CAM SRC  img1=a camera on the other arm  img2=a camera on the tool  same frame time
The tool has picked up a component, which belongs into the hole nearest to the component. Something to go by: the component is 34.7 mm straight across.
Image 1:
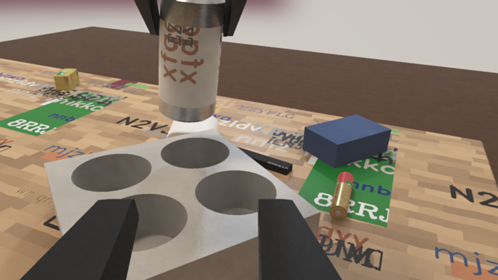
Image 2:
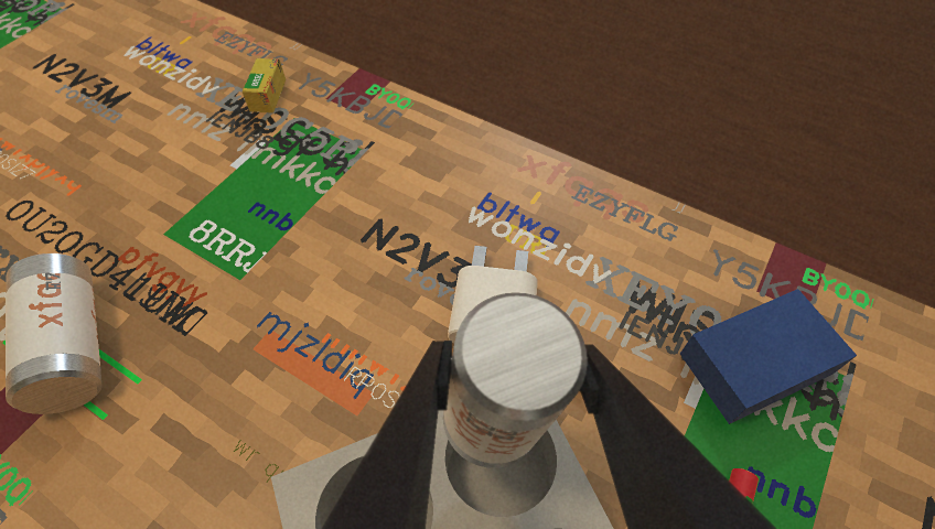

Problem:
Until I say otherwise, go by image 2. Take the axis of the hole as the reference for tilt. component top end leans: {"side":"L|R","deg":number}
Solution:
{"side":"R","deg":5}
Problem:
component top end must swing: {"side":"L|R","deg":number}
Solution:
{"side":"L","deg":5}
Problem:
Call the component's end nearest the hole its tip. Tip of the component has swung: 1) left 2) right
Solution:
1
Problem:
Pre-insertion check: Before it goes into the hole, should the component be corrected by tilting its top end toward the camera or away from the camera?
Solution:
Its top end should be tilted 4° away from the camera.
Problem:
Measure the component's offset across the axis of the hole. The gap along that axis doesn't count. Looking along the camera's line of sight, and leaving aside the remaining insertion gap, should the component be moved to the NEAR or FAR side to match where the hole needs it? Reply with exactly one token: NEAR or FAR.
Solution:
NEAR
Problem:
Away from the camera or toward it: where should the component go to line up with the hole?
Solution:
Toward it
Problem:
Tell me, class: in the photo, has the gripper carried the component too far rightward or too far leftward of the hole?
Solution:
It has carried it too far leftward.
